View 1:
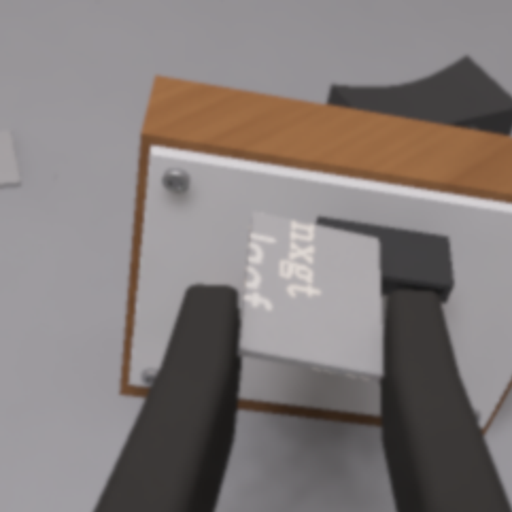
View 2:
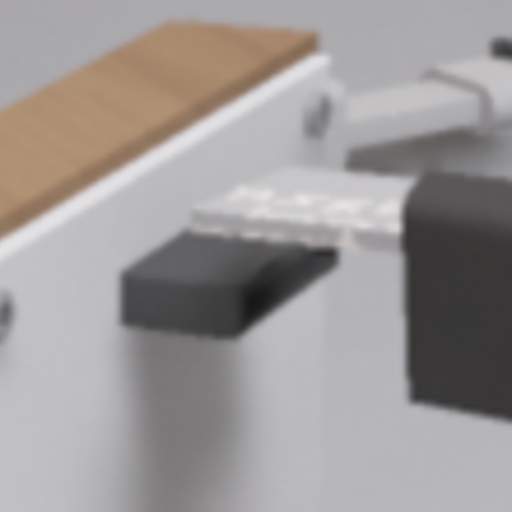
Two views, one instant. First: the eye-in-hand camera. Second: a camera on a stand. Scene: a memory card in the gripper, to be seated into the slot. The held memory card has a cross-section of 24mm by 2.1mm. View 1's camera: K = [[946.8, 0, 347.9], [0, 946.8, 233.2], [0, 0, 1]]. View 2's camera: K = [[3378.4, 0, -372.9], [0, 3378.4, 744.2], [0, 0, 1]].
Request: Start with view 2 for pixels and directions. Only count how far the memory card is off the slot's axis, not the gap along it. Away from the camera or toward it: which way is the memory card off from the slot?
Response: toward

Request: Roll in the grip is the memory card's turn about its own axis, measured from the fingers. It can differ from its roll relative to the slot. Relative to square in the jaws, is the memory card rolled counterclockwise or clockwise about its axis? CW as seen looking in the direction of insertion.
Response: Clockwise

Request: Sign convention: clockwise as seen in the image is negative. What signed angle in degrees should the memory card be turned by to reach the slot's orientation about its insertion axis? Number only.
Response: 5

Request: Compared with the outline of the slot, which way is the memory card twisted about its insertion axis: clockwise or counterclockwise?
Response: It's twisted clockwise.
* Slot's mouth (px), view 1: (382, 285)
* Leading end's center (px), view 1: (315, 228)
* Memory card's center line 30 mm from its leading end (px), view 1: (311, 355)
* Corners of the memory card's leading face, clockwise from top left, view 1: (253, 210), (378, 237), (375, 245), (250, 218)
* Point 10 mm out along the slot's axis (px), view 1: (384, 323)
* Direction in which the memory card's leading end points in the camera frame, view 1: [0.00, -0.70, 0.72]
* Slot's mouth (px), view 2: (291, 276)
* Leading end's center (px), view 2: (238, 197)
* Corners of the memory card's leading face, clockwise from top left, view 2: (189, 209), (285, 166), (284, 186), (188, 229)
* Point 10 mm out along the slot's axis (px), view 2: (379, 286)
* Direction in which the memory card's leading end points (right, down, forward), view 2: [-0.83, -0.18, 0.52]
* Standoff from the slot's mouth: 0.9 mm
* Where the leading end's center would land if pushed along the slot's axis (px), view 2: (230, 196)
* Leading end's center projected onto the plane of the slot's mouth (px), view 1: (315, 225)
